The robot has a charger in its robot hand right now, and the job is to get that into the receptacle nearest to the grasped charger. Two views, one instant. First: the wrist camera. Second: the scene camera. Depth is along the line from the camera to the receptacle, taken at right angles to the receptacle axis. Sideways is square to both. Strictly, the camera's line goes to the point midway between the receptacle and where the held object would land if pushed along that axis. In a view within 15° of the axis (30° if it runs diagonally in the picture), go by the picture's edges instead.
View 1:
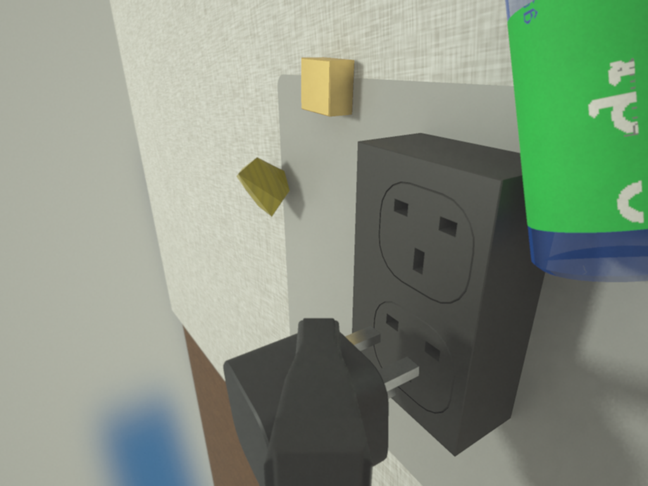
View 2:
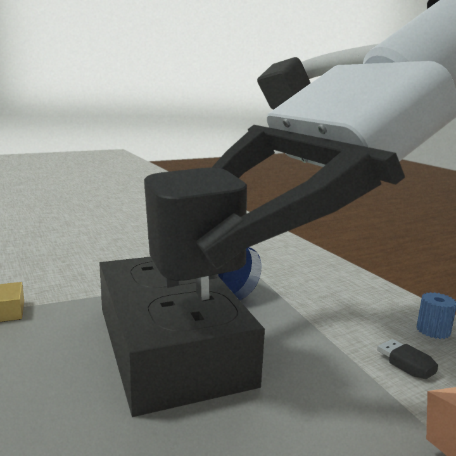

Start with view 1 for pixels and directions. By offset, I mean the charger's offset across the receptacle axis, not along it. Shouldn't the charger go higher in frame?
Yes

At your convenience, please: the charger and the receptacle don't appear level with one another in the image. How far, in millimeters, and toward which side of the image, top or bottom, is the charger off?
Toward the bottom, 1.8 mm

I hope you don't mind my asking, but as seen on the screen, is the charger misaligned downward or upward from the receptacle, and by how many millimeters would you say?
Downward, 1.8 mm

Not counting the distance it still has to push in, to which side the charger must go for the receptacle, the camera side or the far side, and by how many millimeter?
To the far side, 2.1 mm.

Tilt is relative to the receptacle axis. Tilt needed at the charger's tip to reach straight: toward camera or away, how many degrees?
Away, 5°

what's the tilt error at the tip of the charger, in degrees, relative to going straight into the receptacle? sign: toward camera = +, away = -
+5°

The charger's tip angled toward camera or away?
toward
